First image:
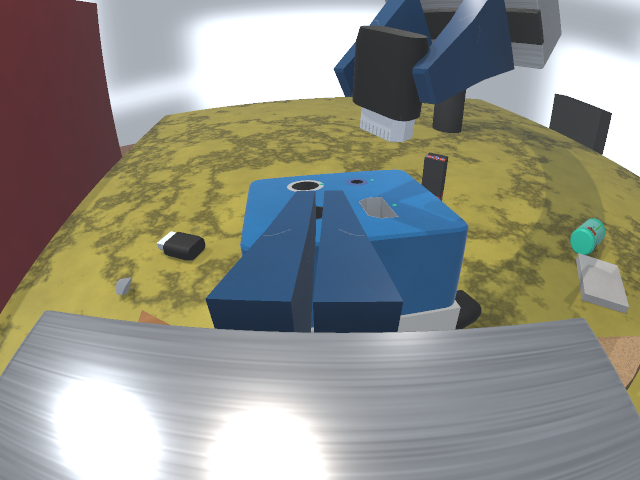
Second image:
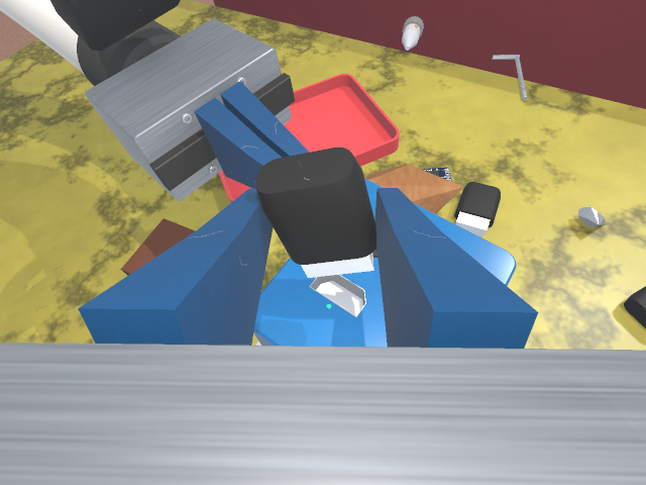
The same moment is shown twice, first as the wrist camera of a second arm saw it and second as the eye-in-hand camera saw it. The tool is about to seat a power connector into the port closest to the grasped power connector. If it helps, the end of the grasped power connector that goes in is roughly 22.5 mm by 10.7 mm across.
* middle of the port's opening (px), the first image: [376, 207]
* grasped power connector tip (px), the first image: [382, 131]
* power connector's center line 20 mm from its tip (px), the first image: [387, 86]
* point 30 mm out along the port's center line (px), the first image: [377, 139]
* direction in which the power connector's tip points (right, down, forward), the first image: [-0.01, 0.73, 0.68]
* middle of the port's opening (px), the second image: [340, 290]
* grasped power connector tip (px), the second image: [340, 261]
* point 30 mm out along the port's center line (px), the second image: [341, 258]
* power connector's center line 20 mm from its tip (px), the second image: [325, 224]
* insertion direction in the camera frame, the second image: [0.03, 0.49, 0.87]
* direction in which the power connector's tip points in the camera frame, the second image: [0.26, 0.60, 0.76]
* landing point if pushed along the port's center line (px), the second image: [339, 297]
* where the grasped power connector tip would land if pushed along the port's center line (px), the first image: [380, 205]
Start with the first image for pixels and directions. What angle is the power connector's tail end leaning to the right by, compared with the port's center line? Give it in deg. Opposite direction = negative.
5.5
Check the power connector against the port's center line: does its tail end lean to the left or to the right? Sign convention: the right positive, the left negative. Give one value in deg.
5.5
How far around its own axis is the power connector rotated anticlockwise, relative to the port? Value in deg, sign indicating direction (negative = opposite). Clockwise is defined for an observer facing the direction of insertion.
34.0
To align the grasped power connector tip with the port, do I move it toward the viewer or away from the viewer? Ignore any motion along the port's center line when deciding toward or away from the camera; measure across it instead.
toward
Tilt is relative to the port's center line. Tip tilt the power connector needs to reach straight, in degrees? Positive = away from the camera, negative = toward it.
-14.8°
